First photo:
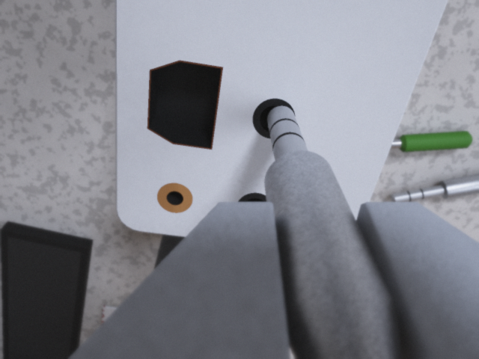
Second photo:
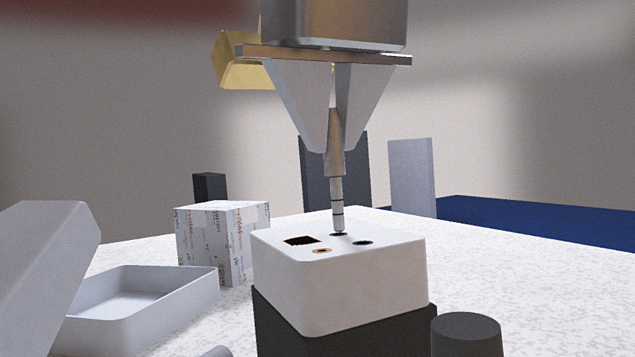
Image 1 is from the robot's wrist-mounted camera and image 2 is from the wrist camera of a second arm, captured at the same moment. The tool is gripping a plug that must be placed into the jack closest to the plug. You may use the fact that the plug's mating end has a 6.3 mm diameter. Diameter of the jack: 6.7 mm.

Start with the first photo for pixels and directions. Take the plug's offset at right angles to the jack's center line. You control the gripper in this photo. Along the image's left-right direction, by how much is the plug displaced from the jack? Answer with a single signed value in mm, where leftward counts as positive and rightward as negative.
-1.6 mm
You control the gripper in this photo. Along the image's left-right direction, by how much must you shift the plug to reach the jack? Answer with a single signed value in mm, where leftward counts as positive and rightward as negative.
+1.6 mm
